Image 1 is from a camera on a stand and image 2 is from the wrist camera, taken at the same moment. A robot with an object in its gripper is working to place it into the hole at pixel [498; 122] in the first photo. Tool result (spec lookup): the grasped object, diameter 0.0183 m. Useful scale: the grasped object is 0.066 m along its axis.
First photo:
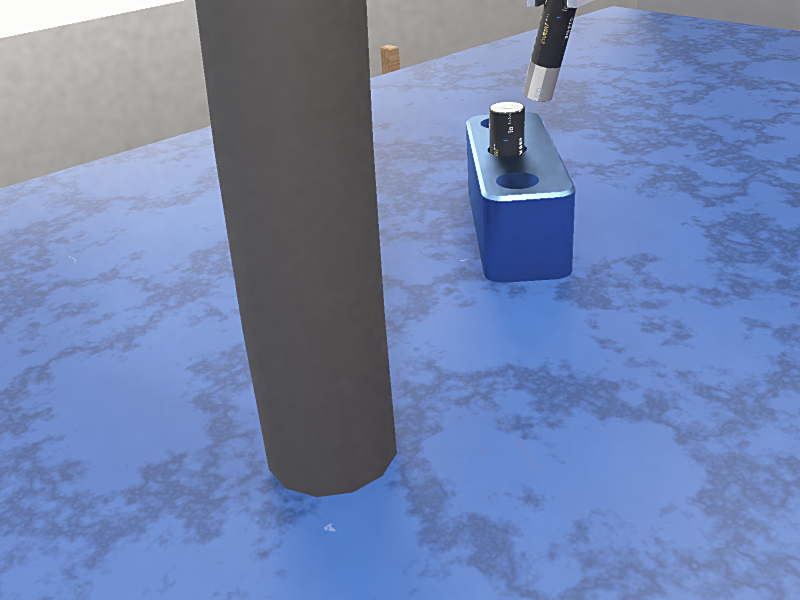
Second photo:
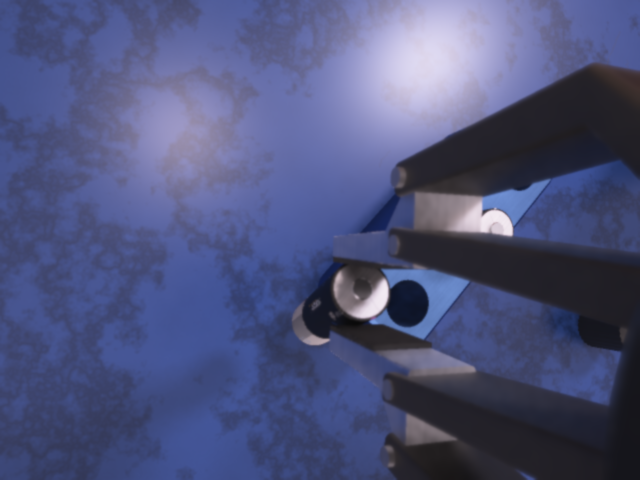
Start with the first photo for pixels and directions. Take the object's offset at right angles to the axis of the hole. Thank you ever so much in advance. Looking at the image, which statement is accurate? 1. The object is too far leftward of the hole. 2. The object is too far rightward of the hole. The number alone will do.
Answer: 2
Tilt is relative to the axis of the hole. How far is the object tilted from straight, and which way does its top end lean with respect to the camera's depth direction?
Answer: 6 degrees, top end toward the camera
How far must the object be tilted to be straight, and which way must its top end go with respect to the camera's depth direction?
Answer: 6 degrees, top end away from the camera
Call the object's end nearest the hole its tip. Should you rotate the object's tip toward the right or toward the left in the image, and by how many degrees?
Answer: Toward the right, 13°
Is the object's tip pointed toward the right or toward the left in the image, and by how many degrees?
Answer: Toward the left, 13°
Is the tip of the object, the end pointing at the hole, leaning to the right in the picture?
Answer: No
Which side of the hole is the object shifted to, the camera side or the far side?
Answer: The far side, 37.6 mm.
